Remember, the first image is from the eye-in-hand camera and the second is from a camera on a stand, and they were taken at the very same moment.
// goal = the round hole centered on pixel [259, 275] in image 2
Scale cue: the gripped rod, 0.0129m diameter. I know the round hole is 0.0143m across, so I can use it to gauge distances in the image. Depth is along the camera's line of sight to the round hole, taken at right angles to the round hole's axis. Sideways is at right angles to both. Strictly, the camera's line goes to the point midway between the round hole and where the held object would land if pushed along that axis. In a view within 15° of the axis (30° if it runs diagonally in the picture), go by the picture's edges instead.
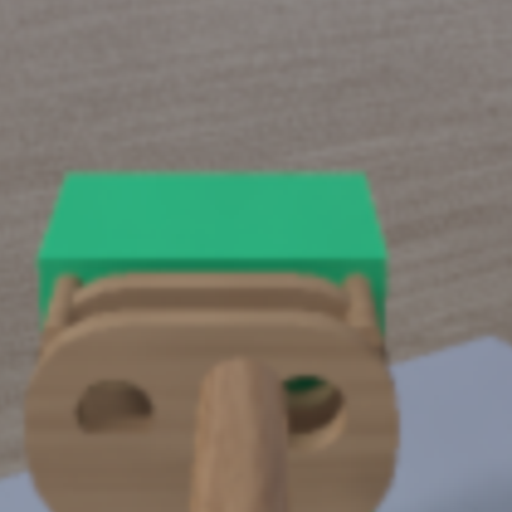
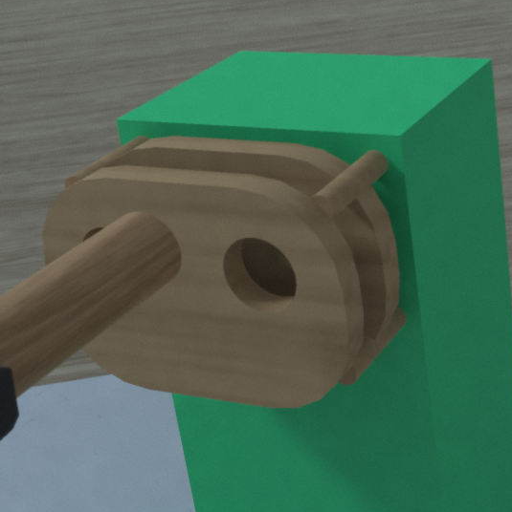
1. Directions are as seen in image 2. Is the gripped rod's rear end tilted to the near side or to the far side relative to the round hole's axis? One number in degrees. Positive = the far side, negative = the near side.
+1.1

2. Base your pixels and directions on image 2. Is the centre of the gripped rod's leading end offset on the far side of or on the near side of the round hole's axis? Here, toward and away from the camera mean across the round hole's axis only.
far side
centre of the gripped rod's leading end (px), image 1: (242, 396)
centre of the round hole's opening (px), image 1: (304, 414)
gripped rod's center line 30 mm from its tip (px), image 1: (240, 507)
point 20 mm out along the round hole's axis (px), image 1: (310, 478)
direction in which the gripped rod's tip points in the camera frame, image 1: [-0.03, -0.38, 0.92]
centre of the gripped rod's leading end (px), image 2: (147, 248)
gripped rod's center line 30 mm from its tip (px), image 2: (17, 340)
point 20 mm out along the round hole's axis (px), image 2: (194, 332)
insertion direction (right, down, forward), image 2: [0.35, -0.37, 0.86]
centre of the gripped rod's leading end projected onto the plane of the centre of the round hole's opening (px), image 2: (198, 211)
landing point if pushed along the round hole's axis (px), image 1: (241, 353)
